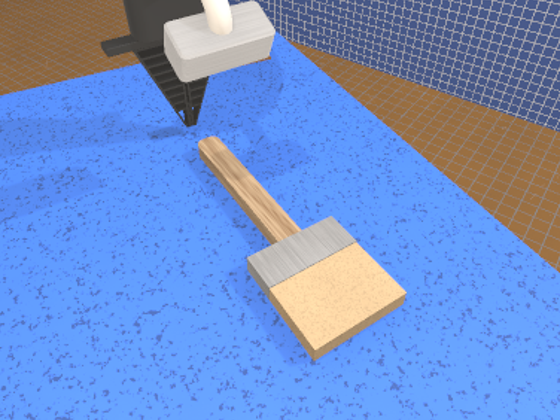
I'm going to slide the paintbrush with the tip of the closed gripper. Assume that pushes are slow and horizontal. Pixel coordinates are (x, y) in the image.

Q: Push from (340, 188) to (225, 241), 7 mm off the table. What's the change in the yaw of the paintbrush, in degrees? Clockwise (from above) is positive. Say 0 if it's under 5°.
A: -33
